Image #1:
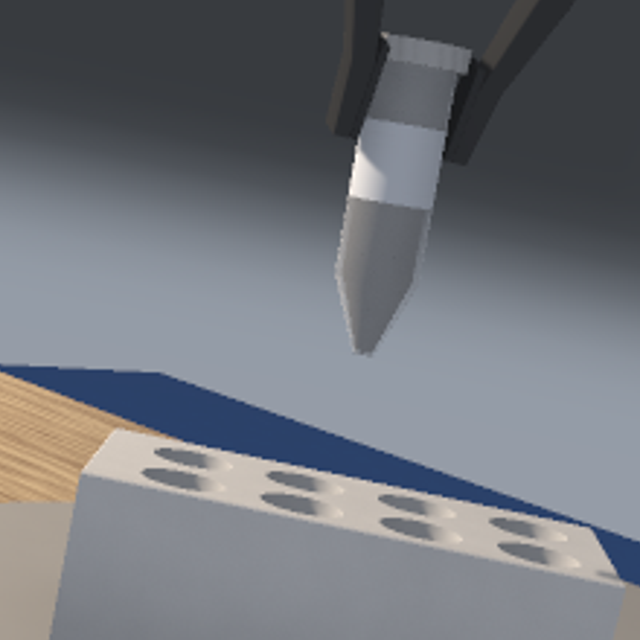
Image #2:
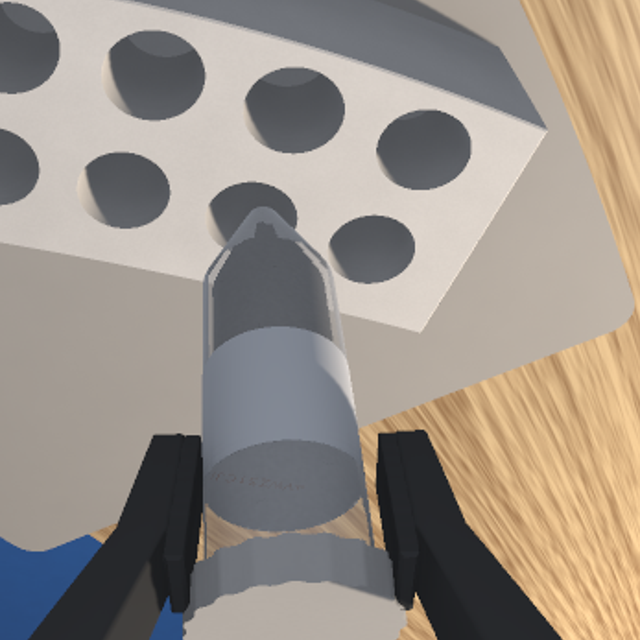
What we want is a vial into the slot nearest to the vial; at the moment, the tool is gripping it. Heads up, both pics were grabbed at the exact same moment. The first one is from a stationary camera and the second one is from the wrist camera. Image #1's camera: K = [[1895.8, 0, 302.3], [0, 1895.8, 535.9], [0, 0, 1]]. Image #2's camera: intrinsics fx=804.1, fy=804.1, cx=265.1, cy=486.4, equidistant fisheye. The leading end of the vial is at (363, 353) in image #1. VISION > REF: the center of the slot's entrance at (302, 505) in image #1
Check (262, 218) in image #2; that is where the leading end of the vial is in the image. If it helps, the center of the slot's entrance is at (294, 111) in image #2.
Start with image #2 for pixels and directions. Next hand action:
Move the vial 8.0 mm right and 1.0 mm away from the camera. Then guide it straight in.

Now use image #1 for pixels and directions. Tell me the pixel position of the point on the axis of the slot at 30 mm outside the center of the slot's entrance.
(324, 401)

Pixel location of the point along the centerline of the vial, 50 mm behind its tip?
(395, 173)

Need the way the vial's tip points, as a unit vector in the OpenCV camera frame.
[-0.17, 0.96, 0.21]

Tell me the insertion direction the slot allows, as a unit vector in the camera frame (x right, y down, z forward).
[-0.20, 0.96, 0.21]

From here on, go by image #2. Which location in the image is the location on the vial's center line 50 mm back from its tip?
(278, 418)

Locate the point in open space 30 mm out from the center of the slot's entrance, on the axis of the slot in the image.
(300, 178)

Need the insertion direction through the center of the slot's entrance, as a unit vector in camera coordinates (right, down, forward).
[-0.02, -0.82, 0.57]

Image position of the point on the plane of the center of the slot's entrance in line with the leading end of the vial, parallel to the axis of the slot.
(259, 109)

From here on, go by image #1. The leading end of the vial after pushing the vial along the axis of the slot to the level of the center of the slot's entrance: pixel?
(329, 509)

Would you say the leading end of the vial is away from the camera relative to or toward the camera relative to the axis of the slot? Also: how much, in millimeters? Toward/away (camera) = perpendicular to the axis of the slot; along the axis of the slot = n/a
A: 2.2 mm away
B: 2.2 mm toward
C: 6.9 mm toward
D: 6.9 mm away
A

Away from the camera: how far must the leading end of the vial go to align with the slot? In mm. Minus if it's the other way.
-2.2
